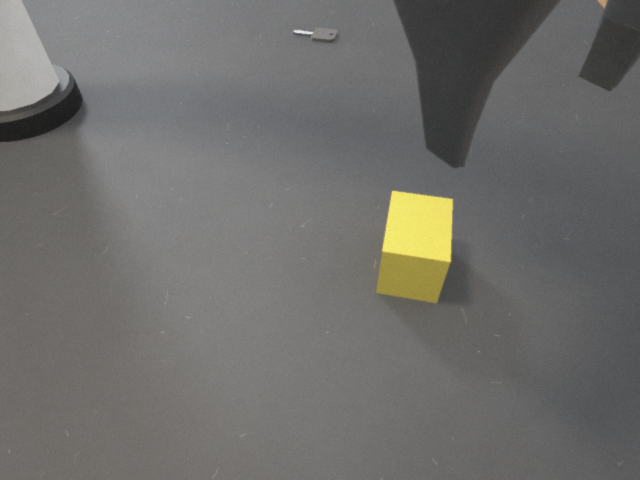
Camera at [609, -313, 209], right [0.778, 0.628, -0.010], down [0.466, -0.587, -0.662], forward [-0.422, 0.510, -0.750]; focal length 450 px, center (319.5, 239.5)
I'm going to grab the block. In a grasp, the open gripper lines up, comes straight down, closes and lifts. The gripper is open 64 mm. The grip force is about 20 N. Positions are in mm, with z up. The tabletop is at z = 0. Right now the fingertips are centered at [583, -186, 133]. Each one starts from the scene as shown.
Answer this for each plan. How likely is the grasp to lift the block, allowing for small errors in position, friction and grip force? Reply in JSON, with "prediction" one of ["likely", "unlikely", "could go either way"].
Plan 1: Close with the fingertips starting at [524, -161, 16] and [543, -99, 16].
{"prediction": "unlikely"}
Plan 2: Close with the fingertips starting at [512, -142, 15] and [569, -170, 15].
{"prediction": "could go either way"}
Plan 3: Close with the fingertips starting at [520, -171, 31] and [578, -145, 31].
{"prediction": "likely"}
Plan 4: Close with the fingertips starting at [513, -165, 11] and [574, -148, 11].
{"prediction": "likely"}
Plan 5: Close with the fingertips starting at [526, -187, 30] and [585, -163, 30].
{"prediction": "likely"}
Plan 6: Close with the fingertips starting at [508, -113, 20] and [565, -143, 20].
{"prediction": "unlikely"}
